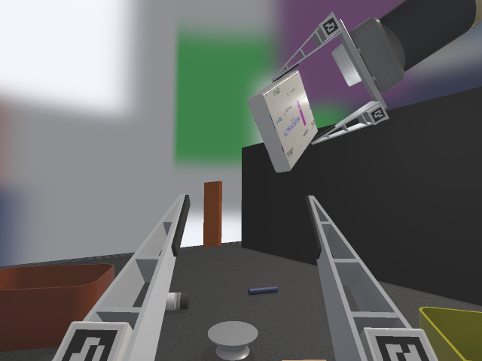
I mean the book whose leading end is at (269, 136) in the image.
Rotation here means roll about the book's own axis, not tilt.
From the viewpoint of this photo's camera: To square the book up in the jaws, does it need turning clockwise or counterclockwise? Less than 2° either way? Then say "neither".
Counterclockwise
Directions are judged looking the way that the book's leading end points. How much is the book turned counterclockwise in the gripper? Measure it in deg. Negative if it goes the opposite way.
12.9
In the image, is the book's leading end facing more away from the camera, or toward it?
Toward
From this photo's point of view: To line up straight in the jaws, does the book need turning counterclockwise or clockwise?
Counterclockwise
